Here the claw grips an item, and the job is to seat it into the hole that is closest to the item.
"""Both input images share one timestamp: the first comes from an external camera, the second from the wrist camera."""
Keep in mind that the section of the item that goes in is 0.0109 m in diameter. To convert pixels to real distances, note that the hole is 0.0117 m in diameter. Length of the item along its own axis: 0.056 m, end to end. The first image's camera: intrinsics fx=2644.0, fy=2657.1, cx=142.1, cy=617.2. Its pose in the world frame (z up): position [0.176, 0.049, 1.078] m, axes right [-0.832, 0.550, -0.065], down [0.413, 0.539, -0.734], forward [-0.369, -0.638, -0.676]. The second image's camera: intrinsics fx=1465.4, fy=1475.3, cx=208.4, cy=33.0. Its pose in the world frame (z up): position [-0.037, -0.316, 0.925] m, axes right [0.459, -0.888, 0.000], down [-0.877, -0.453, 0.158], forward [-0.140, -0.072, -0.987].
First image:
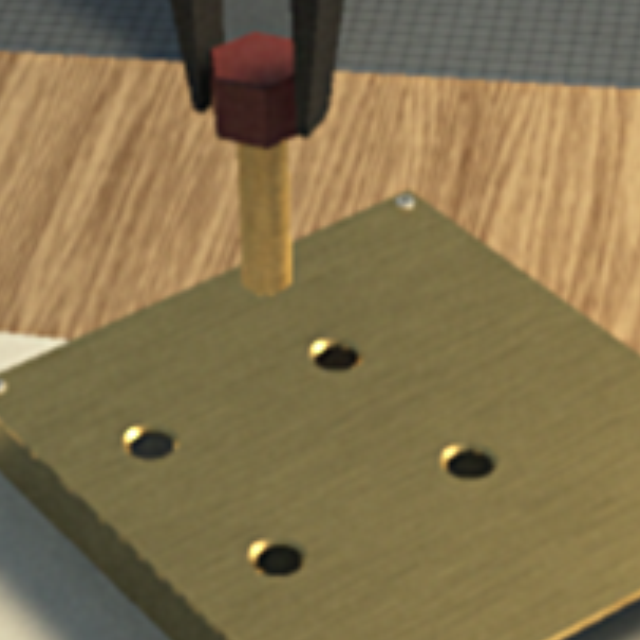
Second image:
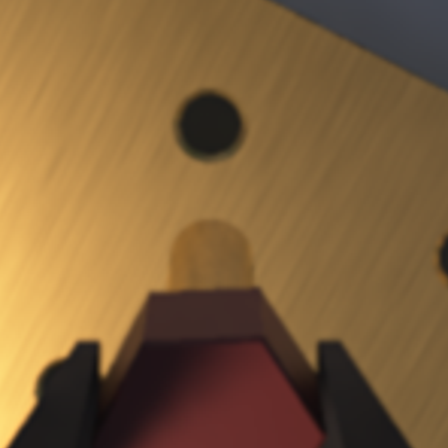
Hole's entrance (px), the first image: (278, 557)
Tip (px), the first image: (266, 282)
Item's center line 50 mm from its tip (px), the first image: (260, 82)
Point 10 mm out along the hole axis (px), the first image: (277, 525)
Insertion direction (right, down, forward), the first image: [0.06, 0.73, 0.68]
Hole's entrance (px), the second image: (210, 125)
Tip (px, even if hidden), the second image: (211, 257)
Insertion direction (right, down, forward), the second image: [0.00, -0.16, 0.99]
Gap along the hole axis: 80 mm
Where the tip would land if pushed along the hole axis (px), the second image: (210, 123)
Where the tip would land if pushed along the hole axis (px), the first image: (277, 557)
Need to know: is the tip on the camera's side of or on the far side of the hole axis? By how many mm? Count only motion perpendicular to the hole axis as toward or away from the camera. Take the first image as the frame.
0 mm
